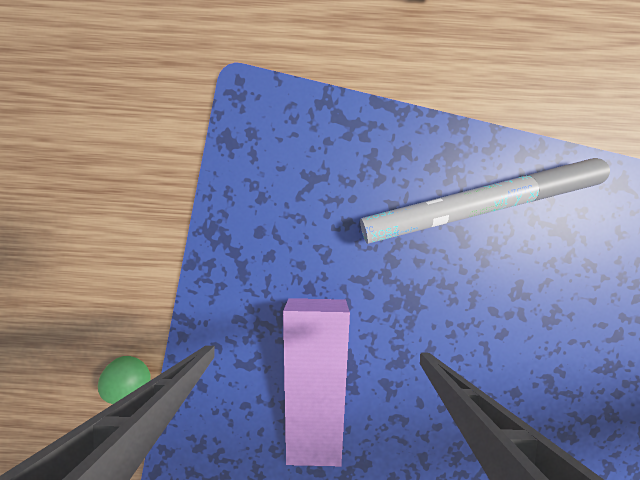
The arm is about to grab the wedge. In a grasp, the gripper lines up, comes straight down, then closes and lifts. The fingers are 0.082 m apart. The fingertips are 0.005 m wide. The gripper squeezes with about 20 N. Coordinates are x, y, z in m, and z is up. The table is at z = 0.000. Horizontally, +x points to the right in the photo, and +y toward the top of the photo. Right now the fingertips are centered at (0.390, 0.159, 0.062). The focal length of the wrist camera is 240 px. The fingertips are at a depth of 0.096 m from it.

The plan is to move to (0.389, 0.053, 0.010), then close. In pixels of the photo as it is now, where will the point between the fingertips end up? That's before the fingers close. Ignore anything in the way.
(317, 468)

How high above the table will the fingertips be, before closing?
0.010 m

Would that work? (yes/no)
no
